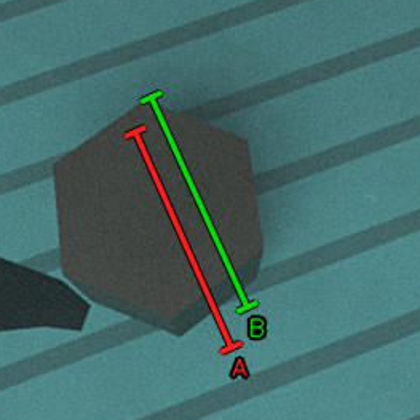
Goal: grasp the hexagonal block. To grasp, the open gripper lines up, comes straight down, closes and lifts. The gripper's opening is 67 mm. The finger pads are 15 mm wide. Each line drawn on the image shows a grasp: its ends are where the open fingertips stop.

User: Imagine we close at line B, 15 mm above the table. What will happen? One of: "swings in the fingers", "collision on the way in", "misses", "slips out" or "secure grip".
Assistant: secure grip
